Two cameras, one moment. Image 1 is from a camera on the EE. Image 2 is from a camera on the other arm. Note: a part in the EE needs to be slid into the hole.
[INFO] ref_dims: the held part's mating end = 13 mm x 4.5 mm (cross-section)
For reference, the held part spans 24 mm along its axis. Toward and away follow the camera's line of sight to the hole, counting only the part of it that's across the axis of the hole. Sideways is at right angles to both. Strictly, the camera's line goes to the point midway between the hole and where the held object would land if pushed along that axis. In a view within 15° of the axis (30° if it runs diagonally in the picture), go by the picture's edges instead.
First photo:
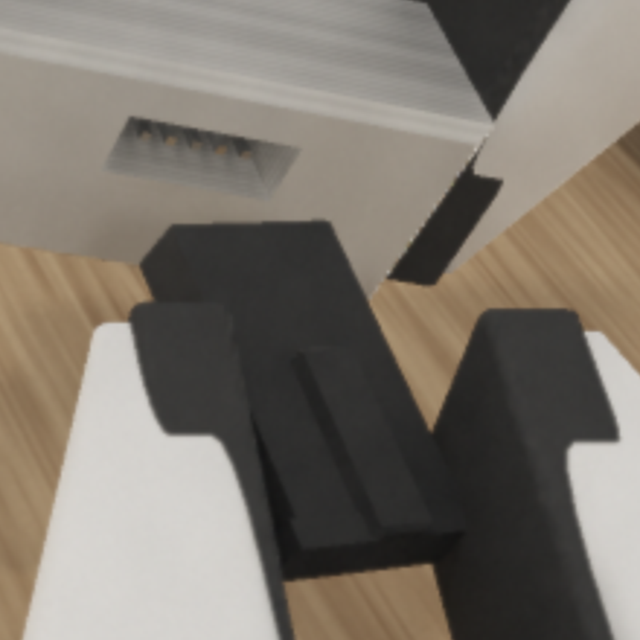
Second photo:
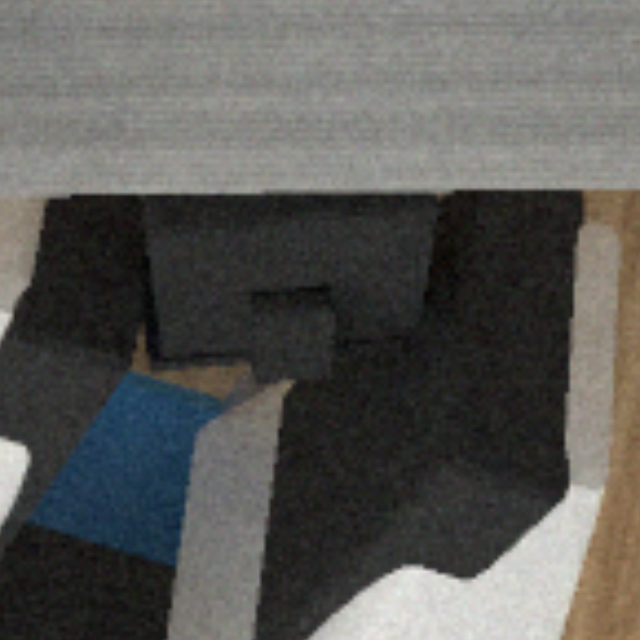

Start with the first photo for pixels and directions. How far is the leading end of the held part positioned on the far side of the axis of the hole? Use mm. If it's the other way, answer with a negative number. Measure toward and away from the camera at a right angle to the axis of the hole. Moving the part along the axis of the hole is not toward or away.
-0.2

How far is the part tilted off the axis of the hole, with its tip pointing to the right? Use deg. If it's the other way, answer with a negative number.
-3

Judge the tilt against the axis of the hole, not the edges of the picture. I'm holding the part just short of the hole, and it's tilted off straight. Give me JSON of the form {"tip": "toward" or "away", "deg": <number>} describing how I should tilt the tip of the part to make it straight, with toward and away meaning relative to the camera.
{"tip": "away", "deg": 17}

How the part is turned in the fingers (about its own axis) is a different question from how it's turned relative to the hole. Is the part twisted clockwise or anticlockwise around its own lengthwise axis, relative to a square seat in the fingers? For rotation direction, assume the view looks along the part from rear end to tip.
clockwise

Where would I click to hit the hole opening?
(201, 159)

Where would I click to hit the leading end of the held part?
(233, 239)

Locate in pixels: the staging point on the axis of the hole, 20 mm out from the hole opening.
(279, 362)

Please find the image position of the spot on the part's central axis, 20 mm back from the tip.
(349, 500)

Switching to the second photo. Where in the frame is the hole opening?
(326, 70)

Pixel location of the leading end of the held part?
(284, 174)

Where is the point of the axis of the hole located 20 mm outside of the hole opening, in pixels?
(235, 289)

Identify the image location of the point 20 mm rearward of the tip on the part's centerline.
(281, 293)

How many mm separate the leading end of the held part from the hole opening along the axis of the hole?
8.6 mm

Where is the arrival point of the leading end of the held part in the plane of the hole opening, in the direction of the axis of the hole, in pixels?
(325, 74)

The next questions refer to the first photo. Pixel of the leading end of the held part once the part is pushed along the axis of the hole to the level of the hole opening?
(201, 157)

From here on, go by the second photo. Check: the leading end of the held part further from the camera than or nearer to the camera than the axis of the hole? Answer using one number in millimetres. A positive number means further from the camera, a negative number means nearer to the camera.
-0.2
